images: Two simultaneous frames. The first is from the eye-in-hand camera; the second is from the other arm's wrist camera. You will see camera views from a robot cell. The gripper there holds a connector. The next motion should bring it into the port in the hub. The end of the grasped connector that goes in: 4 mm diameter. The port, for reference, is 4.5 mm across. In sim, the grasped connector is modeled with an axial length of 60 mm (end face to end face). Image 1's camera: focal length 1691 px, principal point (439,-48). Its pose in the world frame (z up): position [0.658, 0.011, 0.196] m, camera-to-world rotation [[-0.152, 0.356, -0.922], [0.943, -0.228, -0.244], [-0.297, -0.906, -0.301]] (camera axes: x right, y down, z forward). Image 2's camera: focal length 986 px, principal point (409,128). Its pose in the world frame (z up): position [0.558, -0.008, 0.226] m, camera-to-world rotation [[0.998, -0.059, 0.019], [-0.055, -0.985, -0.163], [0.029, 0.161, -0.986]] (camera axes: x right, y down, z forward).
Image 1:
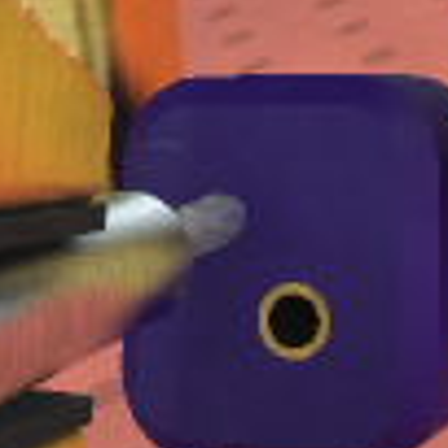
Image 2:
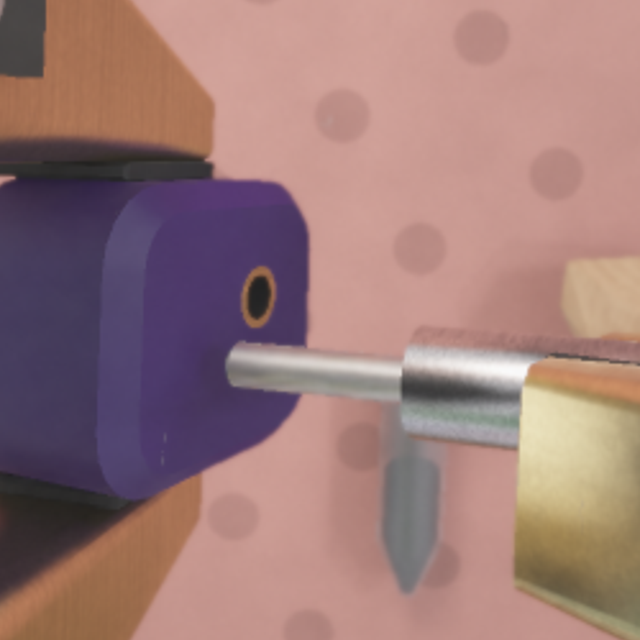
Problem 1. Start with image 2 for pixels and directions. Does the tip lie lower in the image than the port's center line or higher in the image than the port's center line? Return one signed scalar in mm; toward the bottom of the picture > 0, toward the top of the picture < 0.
6.5

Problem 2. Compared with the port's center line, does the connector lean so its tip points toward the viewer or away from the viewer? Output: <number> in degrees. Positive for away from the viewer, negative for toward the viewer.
-5

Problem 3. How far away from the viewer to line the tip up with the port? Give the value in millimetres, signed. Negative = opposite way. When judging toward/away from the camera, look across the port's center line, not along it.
7.5

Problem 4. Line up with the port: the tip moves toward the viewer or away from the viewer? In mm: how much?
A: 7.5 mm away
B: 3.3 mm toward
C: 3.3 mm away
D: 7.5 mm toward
A

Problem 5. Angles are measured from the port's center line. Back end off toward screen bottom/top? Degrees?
Toward screen top, 2°

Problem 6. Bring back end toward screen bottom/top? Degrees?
Toward screen bottom, 2°
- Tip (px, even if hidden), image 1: (225,216)
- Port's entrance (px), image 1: (293,321)
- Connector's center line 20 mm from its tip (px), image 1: (117,263)
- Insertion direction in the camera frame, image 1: [0.27, 0.07, 0.96]
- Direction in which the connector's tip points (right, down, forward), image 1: [0.25, -0.01, 0.97]
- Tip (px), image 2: (232,363)
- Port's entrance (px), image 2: (258,297)
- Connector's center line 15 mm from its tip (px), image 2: (386,378)
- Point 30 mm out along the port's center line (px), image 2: (546,326)
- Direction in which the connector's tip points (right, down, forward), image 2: [-0.94, -0.01, 0.33]
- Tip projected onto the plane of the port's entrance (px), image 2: (205,359)
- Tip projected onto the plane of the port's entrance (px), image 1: (239,213)
